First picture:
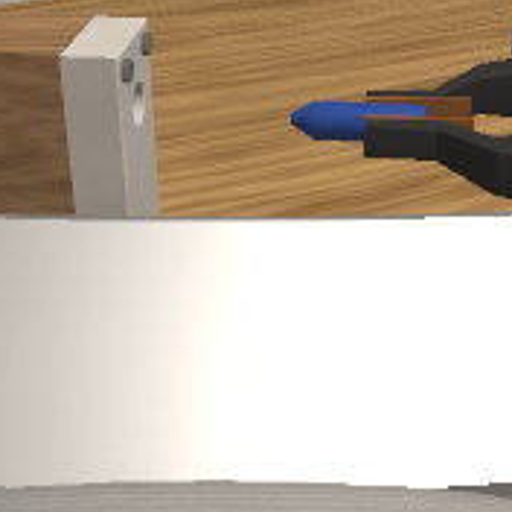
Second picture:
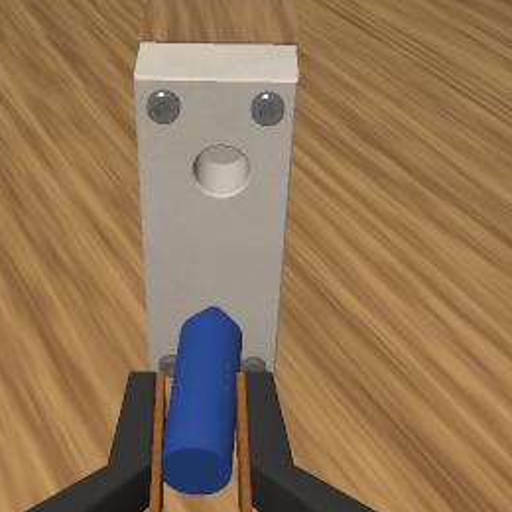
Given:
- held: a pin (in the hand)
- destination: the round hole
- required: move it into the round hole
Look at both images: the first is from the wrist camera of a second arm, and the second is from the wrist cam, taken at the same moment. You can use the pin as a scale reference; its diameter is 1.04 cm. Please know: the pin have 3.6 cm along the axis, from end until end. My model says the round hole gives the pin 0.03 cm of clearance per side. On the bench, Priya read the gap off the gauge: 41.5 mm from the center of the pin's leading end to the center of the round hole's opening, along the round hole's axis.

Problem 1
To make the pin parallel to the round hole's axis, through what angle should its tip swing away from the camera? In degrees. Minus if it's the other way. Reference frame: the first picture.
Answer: -2.4
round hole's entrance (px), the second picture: x=221, y=172
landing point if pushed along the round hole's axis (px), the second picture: x=219, y=182
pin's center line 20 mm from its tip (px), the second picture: x=204, y=395
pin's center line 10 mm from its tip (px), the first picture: x=328, y=120
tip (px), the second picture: x=214, y=312

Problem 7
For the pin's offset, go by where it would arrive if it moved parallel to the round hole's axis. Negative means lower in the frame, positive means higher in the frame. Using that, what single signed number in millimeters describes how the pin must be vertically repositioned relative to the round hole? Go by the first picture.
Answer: +2.3 mm
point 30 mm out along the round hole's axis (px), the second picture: x=217, y=260
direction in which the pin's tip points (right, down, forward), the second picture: [0.08, -0.70, 0.71]
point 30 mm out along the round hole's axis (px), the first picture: x=248, y=108
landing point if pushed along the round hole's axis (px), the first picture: x=139, y=112
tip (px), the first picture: x=291, y=118

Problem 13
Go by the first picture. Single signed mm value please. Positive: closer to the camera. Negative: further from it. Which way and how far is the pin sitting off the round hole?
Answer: -0.8

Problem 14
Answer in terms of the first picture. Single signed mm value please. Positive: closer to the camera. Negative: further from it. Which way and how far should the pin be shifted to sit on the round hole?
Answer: 0.8
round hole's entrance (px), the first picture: x=138, y=103

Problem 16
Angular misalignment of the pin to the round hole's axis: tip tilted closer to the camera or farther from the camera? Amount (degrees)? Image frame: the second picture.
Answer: 0.0°
